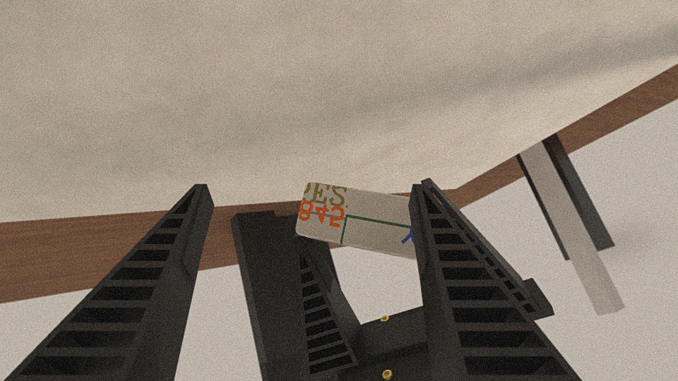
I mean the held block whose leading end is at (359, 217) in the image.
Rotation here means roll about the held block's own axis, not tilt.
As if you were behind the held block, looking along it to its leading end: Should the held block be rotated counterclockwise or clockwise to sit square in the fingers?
clockwise
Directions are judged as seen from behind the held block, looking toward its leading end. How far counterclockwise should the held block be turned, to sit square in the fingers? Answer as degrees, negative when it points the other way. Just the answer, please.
-30
